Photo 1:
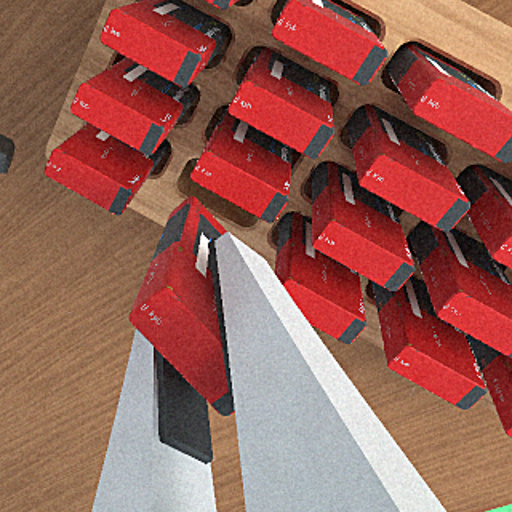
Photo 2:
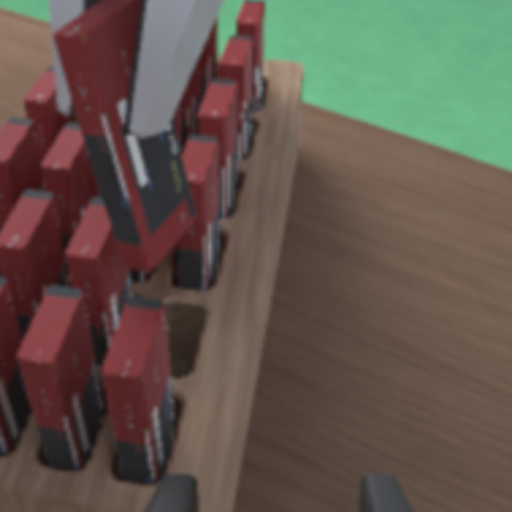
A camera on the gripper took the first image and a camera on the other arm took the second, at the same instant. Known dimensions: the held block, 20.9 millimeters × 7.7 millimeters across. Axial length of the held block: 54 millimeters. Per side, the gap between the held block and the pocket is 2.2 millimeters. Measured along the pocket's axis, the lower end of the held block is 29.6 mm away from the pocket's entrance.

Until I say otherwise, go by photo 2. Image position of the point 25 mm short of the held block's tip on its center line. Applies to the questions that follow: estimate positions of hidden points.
[134, 144]
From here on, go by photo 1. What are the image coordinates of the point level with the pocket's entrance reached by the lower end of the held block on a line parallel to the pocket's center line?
[226, 189]
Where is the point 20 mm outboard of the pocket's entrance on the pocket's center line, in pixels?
[210, 224]
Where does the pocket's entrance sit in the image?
[221, 194]
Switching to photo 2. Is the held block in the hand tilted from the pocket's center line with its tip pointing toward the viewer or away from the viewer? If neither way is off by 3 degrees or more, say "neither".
Toward
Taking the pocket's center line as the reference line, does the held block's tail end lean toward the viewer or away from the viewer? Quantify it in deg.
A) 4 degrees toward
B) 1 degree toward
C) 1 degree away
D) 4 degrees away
D
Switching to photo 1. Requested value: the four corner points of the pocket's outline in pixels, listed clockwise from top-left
[191, 154], [272, 199], [250, 232], [172, 189]
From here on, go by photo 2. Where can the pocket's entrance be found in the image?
[175, 336]
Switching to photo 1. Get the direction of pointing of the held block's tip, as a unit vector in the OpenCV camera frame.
[0.15, -0.25, 0.96]
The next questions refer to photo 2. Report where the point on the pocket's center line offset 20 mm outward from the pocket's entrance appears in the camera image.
[171, 276]
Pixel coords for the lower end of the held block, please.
[161, 241]
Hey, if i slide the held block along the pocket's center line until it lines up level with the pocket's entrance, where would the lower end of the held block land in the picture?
[168, 333]
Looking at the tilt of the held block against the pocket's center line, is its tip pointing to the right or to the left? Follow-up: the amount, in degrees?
10 degrees right
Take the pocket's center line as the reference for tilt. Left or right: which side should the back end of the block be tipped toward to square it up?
Right
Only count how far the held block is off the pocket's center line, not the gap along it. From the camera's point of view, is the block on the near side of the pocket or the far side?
The far side.
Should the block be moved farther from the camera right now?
No
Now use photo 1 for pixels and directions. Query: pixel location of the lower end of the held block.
[210, 237]
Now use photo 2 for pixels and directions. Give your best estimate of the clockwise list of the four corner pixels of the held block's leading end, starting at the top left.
[171, 211], [199, 216], [150, 273], [121, 266]
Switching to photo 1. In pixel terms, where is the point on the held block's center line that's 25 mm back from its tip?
[205, 277]
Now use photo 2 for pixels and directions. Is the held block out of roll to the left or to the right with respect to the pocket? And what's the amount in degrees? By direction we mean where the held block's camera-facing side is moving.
19 degrees left
